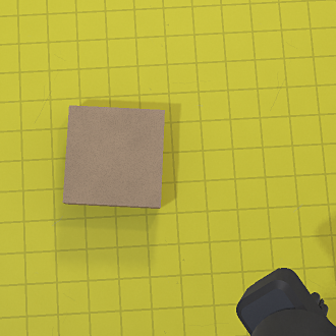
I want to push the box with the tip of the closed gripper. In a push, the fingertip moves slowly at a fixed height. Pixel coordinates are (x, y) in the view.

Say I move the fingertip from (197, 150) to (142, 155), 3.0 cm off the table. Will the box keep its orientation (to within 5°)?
Yes.
